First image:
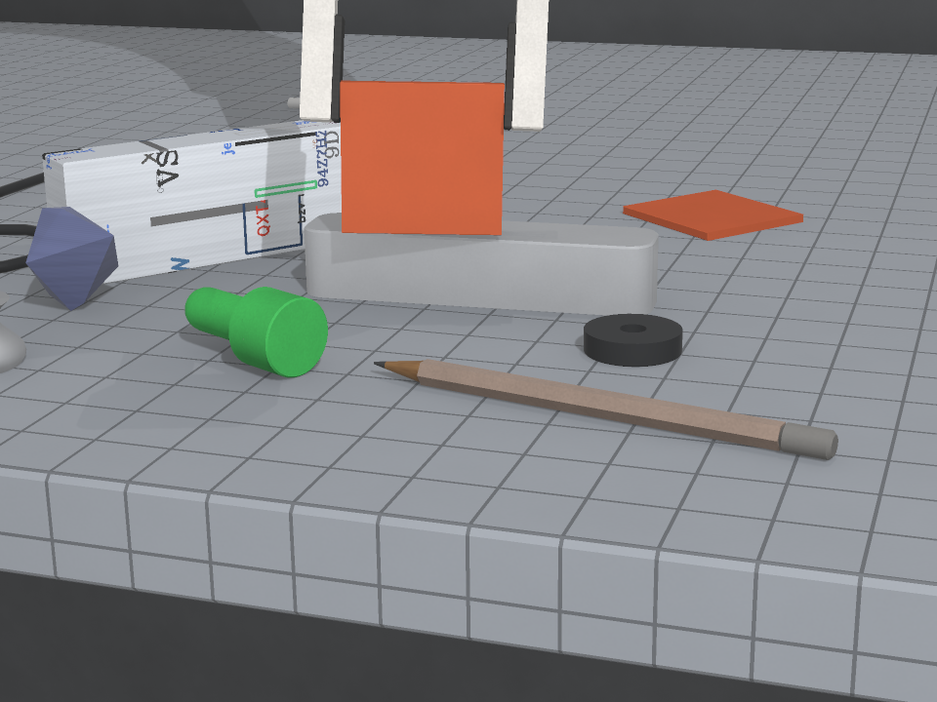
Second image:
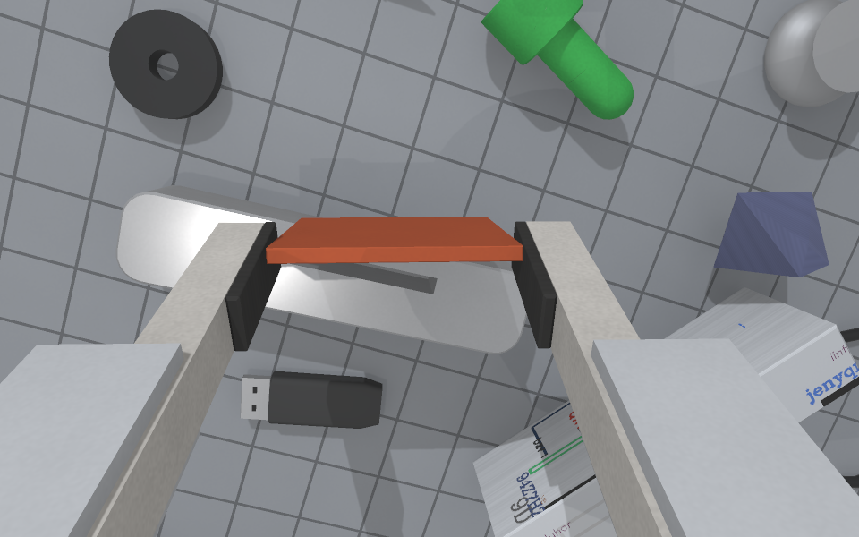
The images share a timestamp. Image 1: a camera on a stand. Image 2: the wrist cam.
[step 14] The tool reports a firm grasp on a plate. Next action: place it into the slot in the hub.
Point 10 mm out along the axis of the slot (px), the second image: (343, 274)
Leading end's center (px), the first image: (421, 233)
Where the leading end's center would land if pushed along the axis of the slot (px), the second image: (394, 221)
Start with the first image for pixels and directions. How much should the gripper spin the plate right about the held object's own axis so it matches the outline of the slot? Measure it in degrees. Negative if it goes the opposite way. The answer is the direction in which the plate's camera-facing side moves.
-13
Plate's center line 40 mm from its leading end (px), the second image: (395, 248)
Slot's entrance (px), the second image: (345, 267)
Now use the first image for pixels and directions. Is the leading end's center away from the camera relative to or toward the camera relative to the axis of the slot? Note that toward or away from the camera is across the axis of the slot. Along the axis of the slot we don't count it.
Toward
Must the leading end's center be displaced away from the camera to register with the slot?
Yes
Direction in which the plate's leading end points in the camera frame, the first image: [-0.01, 0.95, 0.33]
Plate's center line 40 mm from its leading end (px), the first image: (422, 108)
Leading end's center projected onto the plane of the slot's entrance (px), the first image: (422, 241)
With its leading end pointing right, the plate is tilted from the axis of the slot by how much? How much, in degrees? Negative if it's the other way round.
-1
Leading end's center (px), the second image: (394, 222)
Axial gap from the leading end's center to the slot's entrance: 3 mm
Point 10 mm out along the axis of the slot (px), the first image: (465, 201)
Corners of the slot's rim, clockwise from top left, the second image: (253, 238), (437, 278), (433, 294), (250, 255)
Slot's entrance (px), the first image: (466, 231)
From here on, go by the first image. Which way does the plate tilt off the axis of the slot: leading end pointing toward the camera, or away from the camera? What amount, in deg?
0°
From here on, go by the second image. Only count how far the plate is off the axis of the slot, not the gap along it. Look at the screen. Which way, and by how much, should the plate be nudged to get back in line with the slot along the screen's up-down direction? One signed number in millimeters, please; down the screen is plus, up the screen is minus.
+13 mm
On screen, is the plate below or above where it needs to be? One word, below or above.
above
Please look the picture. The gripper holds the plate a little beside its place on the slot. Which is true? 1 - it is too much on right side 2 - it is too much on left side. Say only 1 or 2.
1
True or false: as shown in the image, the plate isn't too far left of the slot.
True
